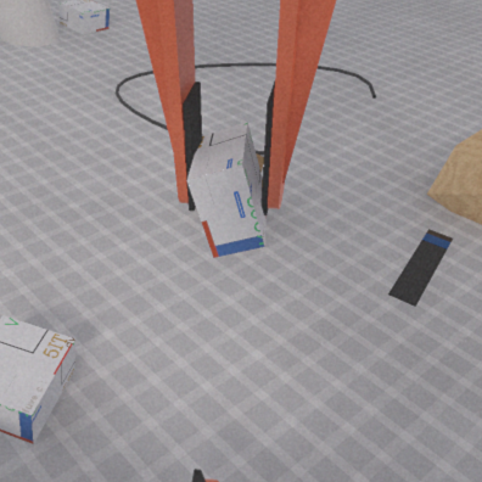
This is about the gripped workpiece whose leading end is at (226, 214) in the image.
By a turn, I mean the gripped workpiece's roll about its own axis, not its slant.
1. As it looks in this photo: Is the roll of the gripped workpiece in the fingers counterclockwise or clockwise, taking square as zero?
counterclockwise
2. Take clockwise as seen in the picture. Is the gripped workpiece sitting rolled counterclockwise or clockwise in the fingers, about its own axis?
counterclockwise
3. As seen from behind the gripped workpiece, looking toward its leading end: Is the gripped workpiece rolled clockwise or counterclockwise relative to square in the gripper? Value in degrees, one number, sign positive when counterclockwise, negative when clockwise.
-17
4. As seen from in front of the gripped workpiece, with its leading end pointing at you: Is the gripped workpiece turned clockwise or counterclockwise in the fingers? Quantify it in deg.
17° counterclockwise
